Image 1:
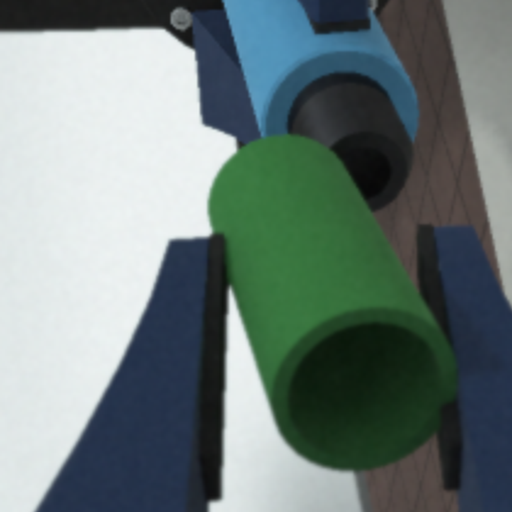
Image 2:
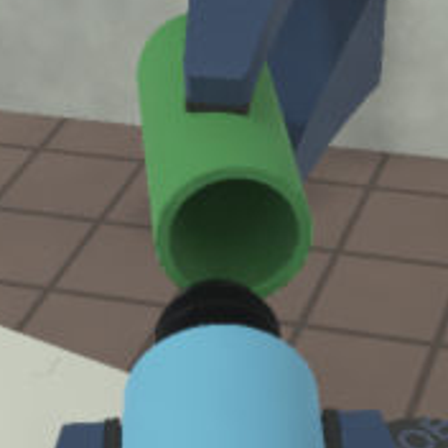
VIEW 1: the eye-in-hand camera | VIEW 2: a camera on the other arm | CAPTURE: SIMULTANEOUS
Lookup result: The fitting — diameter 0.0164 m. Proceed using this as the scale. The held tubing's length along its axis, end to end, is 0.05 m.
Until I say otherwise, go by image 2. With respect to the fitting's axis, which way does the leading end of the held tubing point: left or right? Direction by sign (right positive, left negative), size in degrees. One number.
4

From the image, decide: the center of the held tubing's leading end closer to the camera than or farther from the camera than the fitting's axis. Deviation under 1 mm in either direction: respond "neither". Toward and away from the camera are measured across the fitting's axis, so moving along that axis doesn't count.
closer

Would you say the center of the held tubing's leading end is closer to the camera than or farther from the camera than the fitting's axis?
closer

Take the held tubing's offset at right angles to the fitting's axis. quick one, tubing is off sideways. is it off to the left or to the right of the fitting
to the right

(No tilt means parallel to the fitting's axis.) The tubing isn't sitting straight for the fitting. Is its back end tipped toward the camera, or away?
Away

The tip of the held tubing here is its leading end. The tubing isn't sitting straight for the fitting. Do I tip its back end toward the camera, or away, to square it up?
Toward
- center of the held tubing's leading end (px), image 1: (280, 203)
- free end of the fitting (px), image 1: (362, 174)
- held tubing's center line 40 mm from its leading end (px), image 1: (344, 346)
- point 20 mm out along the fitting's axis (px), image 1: (391, 245)
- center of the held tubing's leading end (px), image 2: (234, 238)
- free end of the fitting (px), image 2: (217, 318)
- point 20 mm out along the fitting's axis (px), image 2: (213, 235)
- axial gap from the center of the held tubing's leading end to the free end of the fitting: 1 mm
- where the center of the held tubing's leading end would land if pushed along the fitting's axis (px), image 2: (234, 242)
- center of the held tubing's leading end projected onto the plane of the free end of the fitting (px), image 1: (279, 199)

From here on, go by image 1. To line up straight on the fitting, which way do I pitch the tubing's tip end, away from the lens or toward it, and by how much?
Toward the lens, 3°

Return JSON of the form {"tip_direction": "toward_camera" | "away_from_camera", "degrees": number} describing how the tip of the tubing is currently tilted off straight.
{"tip_direction": "away_from_camera", "degrees": 3}

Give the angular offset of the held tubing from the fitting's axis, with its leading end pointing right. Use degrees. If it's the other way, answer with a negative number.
-4

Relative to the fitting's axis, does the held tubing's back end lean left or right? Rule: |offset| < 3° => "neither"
right
